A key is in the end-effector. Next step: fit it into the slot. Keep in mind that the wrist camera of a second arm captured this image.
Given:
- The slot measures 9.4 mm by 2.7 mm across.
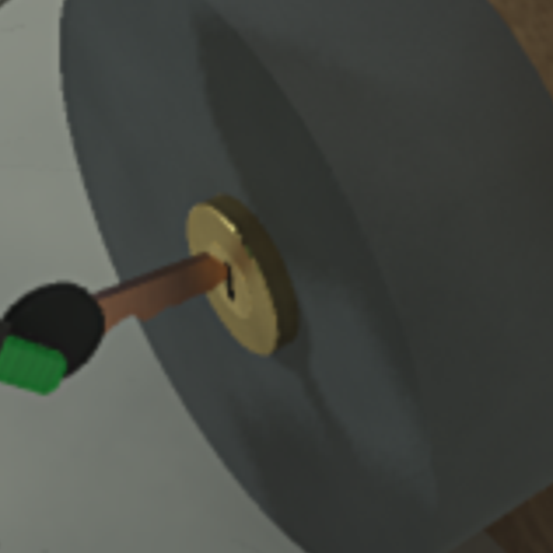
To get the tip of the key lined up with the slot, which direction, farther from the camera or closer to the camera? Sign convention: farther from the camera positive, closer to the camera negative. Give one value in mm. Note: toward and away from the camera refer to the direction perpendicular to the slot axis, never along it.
2.7

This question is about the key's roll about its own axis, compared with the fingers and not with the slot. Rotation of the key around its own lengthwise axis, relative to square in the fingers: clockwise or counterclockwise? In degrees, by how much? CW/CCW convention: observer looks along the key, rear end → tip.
Unclear from this view: probably between 31.0° clockwise and 2.0° counterclockwise. A closer look or another angle would help.

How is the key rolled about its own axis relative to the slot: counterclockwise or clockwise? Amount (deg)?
Unclear from this view: somewhere between 26.0° clockwise and 8.0° counterclockwise. I'd look again from closer, or from another side.

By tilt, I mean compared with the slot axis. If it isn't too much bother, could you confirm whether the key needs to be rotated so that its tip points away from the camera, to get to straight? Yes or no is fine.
No

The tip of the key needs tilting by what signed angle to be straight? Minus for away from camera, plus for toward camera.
+4.7°

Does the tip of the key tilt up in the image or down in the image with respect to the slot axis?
down

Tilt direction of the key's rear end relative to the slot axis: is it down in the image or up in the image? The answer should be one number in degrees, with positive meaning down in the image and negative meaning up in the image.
-4.8

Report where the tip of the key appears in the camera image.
[223, 268]

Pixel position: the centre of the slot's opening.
[229, 281]

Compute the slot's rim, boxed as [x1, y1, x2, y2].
[223, 258, 235, 303]

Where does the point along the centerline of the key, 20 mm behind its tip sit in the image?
[124, 306]

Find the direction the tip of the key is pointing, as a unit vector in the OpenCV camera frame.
[0.81, -0.29, 0.50]

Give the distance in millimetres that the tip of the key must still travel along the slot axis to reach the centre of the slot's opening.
0.9 mm

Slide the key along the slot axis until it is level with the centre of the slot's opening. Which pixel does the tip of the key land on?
[227, 266]

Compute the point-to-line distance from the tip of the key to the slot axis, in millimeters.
3.6
